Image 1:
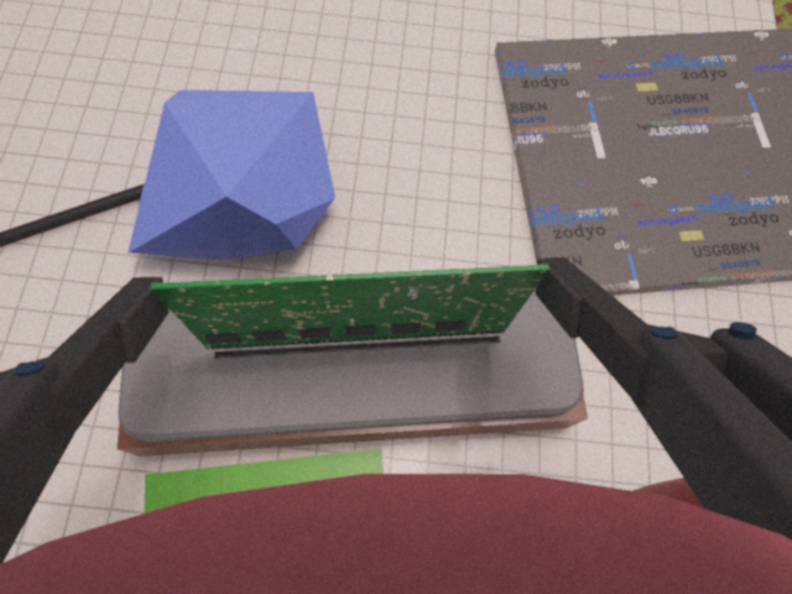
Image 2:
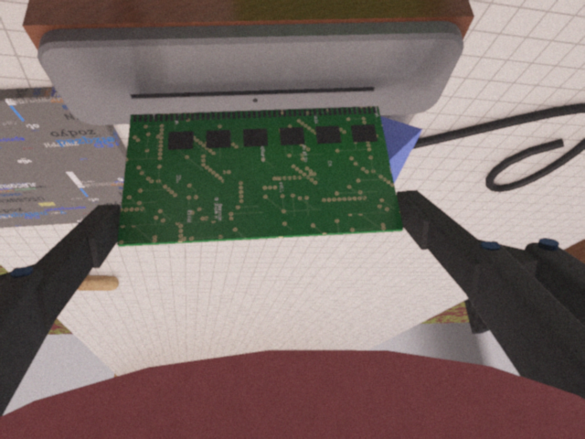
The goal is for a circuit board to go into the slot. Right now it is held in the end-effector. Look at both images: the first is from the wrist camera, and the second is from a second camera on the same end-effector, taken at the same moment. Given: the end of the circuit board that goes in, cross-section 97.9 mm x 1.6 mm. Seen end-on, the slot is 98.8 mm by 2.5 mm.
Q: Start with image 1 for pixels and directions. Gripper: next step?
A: It's lined up and straight, so push it straight in.

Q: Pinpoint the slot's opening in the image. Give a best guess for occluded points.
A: (359, 347)

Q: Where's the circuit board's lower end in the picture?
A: (357, 339)

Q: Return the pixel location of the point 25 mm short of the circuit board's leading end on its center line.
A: (356, 315)

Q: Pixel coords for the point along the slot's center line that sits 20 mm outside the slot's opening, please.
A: (358, 329)

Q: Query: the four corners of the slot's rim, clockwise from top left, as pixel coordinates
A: (219, 351), (494, 336), (495, 342), (219, 358)

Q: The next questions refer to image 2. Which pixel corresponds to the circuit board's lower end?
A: (256, 111)

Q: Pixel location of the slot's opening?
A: (254, 92)

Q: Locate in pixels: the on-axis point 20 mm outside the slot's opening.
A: (256, 133)

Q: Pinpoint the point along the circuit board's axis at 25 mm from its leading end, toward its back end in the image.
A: (259, 164)

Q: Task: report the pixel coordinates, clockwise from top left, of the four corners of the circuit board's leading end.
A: (137, 113), (372, 105), (371, 108), (138, 116)

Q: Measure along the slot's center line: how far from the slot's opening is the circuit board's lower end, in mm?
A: 9 mm

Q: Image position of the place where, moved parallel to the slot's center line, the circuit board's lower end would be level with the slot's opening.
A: (255, 92)

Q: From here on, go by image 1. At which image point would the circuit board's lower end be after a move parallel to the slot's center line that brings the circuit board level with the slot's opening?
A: (358, 347)
